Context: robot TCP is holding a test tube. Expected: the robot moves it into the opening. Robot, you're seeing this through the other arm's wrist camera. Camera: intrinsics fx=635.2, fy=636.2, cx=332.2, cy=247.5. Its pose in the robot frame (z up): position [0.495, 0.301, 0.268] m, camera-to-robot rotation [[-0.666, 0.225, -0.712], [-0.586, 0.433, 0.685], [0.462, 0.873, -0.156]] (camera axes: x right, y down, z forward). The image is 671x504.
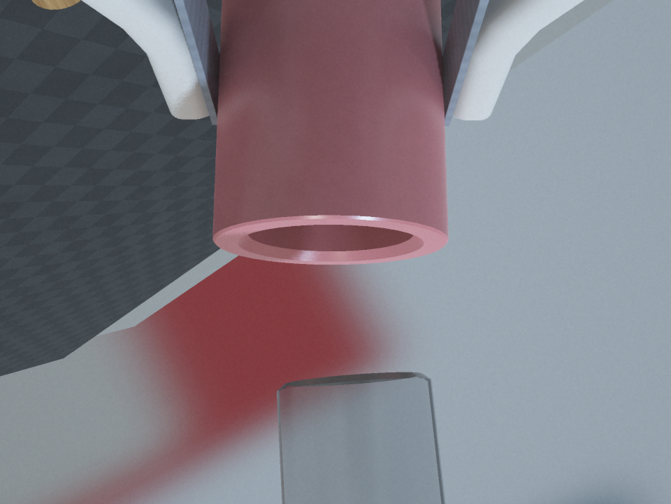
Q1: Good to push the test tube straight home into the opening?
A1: No. Swing the test tube's back end 4° left and 5° away from the camera, pivoting on its tip. Shift the test tube 0.37 cm left and 0.41 cm away from the camera. Then guide it straight in.

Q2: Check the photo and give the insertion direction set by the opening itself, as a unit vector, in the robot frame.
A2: [-0.36, -0.29, -0.89]

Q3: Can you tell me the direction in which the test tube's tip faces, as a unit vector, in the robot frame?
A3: [-0.36, -0.19, -0.91]

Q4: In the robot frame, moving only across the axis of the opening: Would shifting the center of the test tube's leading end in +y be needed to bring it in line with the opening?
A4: Yes

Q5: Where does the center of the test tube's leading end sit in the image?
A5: [353, 379]

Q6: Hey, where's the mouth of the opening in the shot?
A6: [330, 245]

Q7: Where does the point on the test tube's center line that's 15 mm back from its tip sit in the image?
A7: [361, 480]

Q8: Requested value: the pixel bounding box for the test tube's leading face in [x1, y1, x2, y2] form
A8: [284, 372, 423, 386]

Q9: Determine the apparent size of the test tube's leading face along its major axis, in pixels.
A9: 139 px

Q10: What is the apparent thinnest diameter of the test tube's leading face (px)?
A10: 10 px

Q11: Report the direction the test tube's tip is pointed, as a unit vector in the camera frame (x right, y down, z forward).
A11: [-0.07, -0.96, 0.27]

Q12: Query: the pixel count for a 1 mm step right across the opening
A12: 5.8

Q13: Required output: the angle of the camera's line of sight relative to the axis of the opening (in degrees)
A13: 79°

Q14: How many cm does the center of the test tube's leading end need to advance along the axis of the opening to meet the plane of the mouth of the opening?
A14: 2.24 cm

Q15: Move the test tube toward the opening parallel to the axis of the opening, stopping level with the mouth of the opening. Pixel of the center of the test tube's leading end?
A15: [352, 240]

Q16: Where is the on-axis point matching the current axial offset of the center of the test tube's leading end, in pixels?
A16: [330, 379]
